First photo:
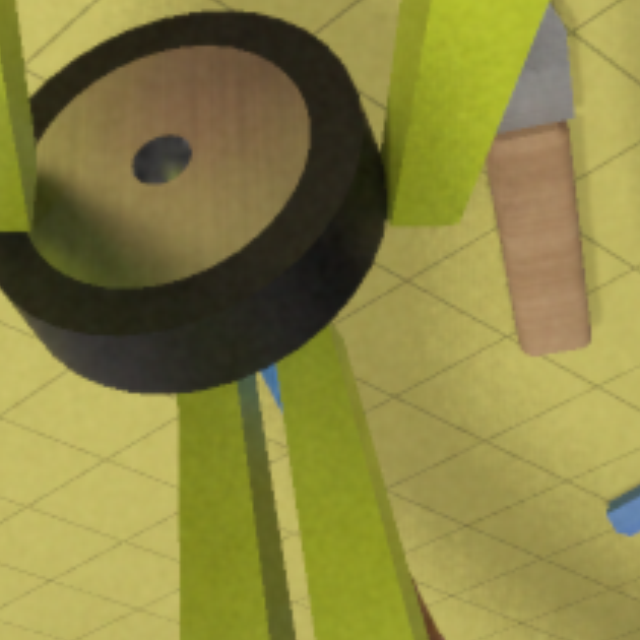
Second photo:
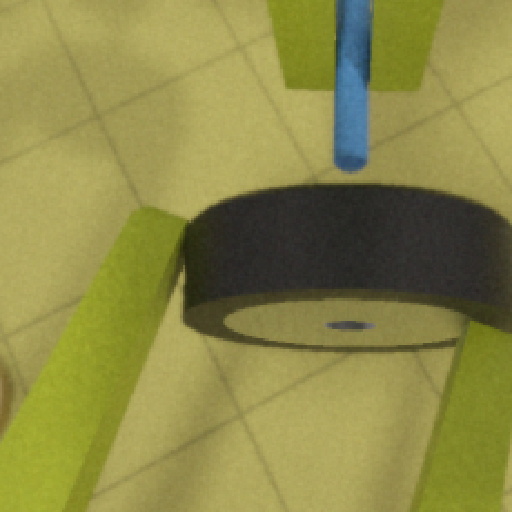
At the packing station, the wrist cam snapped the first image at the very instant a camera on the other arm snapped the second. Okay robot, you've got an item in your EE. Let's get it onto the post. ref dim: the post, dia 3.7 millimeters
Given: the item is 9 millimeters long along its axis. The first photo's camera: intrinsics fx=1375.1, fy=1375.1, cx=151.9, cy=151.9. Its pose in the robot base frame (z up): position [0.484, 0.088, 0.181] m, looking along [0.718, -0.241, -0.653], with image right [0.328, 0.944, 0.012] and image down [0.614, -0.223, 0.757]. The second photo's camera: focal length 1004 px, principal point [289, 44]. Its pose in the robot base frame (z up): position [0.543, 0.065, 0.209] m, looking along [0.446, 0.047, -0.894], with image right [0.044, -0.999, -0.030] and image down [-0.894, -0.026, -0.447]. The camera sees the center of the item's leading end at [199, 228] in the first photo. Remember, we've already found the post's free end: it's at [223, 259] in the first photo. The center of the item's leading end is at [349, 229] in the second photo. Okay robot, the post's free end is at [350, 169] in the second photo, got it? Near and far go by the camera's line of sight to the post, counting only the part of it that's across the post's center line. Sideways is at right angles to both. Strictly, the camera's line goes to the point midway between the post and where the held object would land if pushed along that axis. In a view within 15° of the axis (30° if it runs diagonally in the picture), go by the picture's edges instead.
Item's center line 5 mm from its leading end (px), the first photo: [179, 192]
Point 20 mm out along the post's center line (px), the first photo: [147, 114]
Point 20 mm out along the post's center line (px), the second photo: [346, 369]
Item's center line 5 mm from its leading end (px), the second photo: [349, 280]
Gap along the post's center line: 6.8 mm
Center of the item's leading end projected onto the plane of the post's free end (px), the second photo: [350, 164]
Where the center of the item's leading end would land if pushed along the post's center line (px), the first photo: [223, 273]
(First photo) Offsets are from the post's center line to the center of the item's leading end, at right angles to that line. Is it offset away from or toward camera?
Toward
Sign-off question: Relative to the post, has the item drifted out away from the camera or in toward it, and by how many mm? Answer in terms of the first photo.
In toward the camera, 1.4 mm
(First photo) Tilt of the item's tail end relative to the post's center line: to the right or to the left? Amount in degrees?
Left, 1°
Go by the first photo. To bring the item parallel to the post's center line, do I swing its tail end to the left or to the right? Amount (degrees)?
Right, 1°
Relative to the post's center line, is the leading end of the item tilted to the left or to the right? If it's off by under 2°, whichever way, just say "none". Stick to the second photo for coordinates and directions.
none
